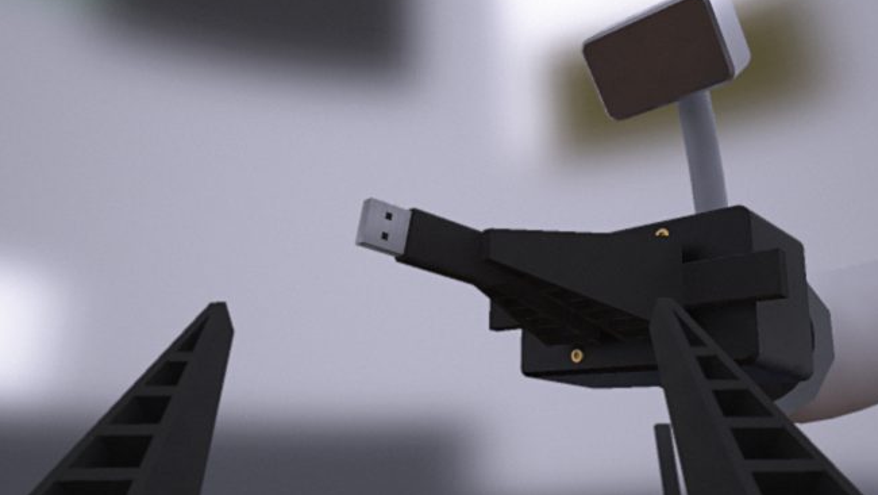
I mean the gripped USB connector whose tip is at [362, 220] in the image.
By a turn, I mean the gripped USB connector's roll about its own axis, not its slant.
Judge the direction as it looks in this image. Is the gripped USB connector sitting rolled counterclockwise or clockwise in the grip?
clockwise

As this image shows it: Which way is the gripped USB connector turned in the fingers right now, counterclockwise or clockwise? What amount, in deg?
7° clockwise

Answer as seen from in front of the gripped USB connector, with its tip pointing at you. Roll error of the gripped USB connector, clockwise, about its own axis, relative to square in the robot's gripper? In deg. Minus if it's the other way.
7
